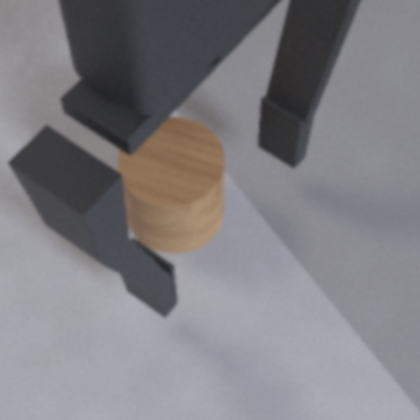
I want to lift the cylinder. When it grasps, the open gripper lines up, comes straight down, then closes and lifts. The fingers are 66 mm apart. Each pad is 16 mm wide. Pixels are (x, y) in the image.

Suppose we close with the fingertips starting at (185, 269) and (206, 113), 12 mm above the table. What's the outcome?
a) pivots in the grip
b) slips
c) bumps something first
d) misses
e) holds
e
